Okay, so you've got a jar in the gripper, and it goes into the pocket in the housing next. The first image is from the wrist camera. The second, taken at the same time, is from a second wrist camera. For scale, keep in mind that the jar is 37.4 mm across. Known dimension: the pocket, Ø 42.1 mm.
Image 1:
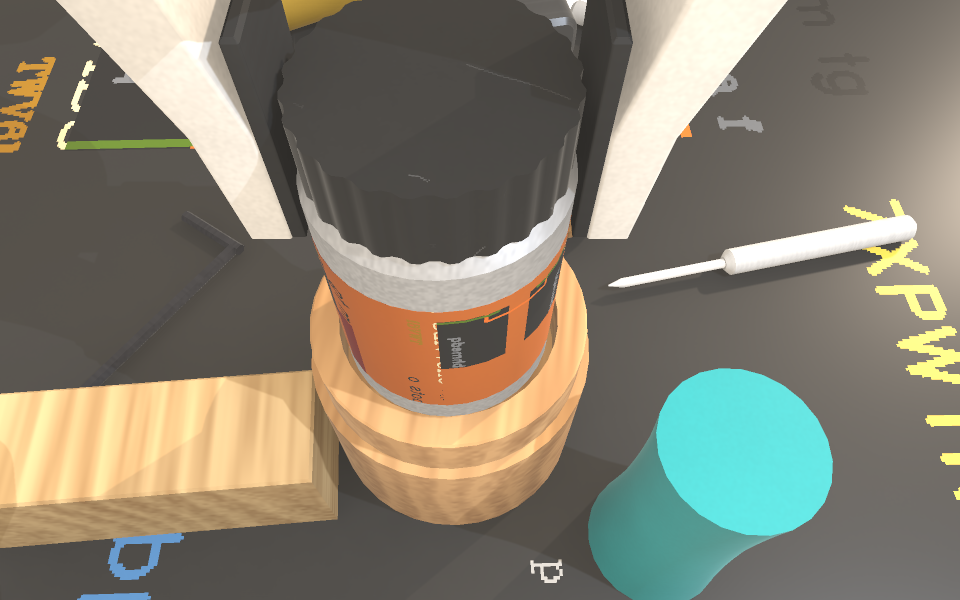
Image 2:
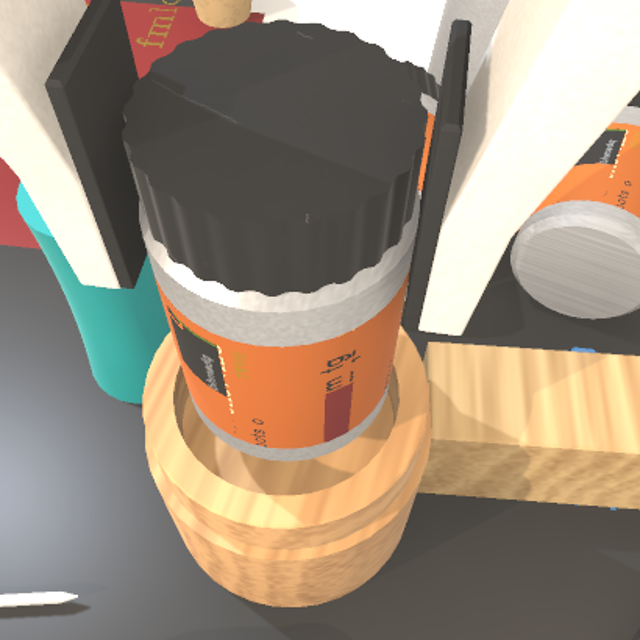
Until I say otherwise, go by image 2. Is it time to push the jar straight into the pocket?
No. Move the jar 3.1 mm towards the camera. Then push it straight in.

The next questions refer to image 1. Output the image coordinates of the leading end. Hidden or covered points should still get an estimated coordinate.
(448, 327)

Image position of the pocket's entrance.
(448, 313)

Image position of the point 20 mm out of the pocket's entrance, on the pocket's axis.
(444, 253)

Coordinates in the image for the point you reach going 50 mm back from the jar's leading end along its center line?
(436, 139)

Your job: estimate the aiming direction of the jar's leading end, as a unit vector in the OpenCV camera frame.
[0.00, 0.51, 0.86]

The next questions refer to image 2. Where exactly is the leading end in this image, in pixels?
(289, 374)

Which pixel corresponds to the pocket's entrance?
(286, 389)

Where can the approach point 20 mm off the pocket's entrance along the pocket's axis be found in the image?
(282, 328)

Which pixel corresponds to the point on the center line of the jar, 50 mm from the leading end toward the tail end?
(278, 173)

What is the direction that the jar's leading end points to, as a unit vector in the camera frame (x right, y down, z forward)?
[0.00, 0.51, 0.86]

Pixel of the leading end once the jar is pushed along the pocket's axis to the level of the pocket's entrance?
(289, 374)

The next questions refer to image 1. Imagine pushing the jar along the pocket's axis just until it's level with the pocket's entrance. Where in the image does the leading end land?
(448, 327)
